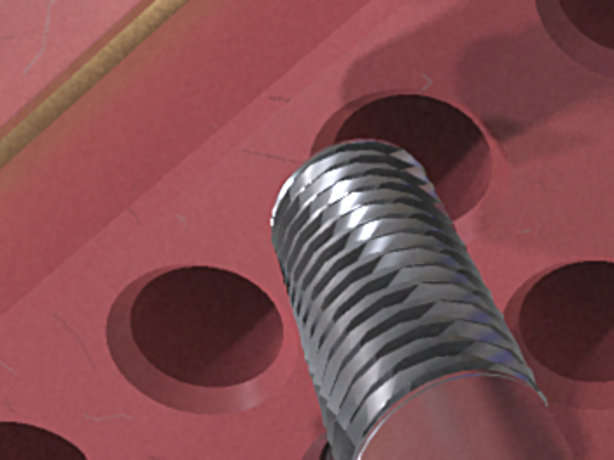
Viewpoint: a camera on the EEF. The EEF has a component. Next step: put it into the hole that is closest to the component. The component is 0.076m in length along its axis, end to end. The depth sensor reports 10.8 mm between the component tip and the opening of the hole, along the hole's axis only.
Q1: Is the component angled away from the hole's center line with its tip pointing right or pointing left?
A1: left
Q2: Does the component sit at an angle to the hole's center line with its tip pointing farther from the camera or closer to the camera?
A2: farther
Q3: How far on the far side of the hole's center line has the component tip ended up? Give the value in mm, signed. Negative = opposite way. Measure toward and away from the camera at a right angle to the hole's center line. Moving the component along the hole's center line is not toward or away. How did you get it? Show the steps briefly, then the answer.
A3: Tip at (351, 209), hole at (409, 174)
Gap along the axis ≈ 10.8 mm
Pushed straight in, it lands at (369, 142)
Its miss has a component of 23.2 px closer to the camera
Scale that way ≈ 8.0 px/mm
Offset = 23.2 / 8.0 = 2.9 mm
Final answer: -2.9
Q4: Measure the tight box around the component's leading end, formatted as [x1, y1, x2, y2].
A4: [275, 140, 423, 276]
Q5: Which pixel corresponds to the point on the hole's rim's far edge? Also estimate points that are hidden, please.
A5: (392, 239)
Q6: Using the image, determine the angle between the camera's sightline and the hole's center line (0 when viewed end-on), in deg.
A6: 37 deg
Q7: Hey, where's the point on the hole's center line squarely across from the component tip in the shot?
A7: (393, 243)
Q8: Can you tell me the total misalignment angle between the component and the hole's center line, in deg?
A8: 23 deg
